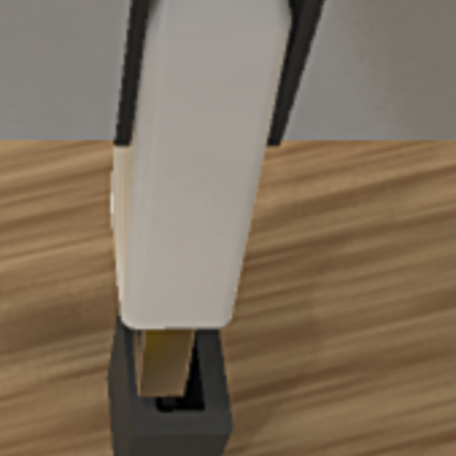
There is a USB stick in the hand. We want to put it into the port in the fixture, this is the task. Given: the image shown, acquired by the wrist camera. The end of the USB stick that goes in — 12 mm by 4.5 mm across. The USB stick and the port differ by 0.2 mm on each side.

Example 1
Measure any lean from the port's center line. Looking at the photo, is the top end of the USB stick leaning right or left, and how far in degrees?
Left, 4°

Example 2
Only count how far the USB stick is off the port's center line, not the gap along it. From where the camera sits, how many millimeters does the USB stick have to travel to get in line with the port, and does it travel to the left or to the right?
2.0 mm, to the right

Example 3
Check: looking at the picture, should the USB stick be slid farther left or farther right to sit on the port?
Farther right

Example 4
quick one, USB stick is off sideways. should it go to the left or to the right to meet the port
to the right

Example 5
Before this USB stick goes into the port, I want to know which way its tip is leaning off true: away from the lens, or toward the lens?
Toward the lens

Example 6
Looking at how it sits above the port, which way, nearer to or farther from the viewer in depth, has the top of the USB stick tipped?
Away from the viewer
